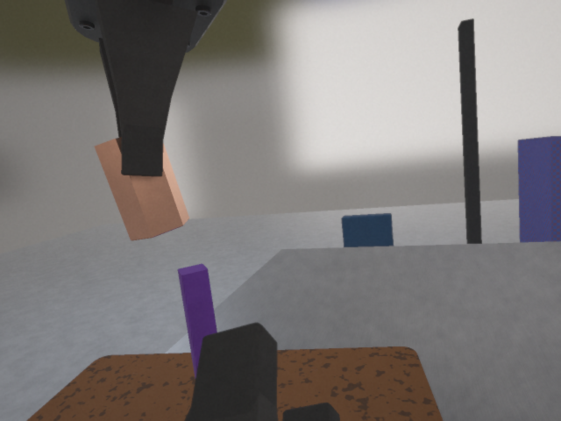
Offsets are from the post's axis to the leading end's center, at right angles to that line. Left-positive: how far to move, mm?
-8.5 mm
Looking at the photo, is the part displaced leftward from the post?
Yes
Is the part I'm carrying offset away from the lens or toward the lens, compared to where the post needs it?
It's offset away from the lens.
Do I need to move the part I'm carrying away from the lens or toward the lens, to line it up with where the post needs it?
I need to move it toward the lens.
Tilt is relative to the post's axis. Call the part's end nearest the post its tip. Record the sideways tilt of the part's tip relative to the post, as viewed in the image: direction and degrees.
Right, 10°
